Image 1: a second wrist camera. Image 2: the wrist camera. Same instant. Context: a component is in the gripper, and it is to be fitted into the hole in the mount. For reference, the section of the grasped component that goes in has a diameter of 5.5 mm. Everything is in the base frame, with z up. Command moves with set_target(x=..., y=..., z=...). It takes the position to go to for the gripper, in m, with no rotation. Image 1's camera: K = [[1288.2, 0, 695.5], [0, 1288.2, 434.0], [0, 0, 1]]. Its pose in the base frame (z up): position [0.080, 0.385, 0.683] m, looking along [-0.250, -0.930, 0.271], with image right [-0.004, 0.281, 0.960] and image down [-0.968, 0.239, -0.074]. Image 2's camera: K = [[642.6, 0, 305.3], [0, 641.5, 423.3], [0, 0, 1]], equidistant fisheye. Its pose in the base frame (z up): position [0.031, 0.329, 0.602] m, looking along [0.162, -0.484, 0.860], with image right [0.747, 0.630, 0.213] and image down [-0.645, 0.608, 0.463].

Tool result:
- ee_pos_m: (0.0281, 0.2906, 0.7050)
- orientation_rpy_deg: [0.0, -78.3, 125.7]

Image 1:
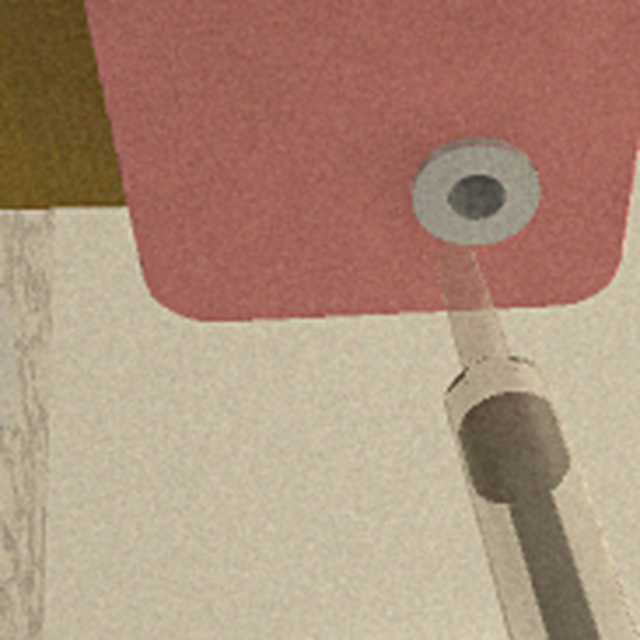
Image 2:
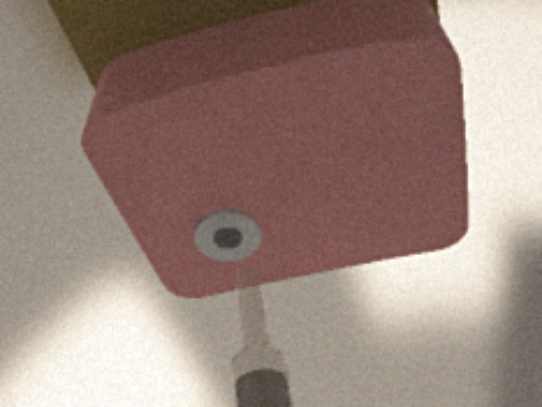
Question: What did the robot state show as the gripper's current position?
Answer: (0.0281, 0.2906, 0.7050)
